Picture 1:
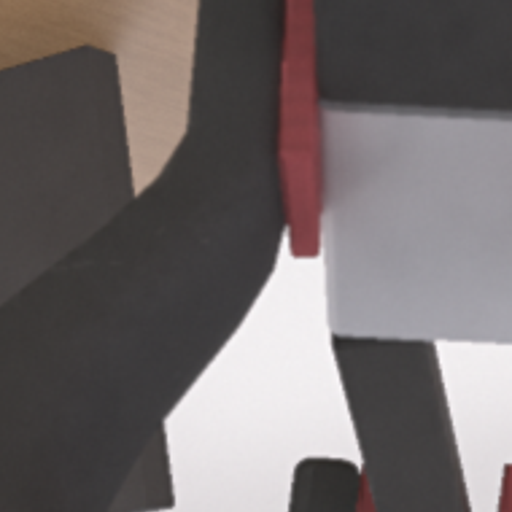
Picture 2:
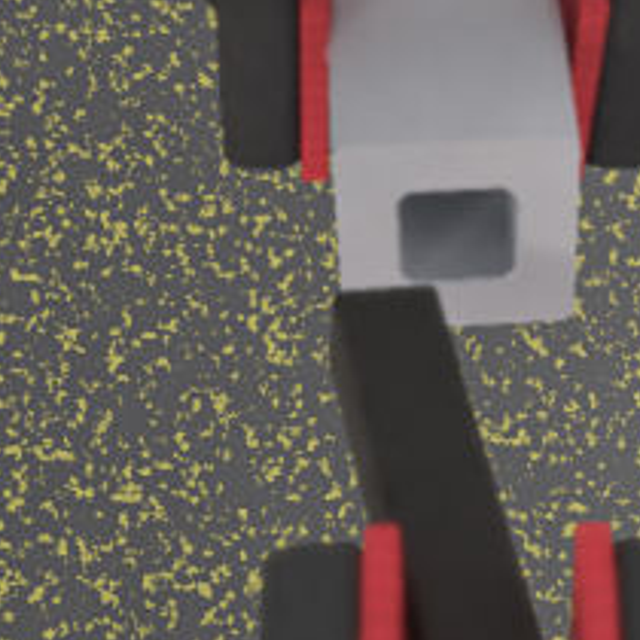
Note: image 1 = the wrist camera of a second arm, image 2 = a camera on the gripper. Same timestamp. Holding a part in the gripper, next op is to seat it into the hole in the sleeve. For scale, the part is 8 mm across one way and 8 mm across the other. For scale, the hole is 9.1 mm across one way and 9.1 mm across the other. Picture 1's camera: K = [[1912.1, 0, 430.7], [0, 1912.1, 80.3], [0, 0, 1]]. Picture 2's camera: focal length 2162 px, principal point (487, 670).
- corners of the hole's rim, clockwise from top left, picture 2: (397, 194), (516, 188), (515, 278), (401, 284)
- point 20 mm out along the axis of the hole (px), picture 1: (446, 399)
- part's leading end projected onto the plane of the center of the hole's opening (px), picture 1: (374, 239)
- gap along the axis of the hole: 8.5 mm
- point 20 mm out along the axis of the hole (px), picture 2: (474, 422)
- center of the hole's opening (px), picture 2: (457, 237)
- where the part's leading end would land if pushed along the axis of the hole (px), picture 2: (377, 248)
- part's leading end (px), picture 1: (375, 306)
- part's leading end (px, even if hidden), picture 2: (381, 324)
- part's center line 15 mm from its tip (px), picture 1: (401, 413)
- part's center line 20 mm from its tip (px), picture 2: (434, 516)
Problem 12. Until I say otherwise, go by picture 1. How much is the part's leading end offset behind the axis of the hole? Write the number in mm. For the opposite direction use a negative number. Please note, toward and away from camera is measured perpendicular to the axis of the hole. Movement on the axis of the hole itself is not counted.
+1.2
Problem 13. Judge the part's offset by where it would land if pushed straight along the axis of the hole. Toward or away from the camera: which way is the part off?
Away from the camera
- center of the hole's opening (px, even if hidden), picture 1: (450, 251)
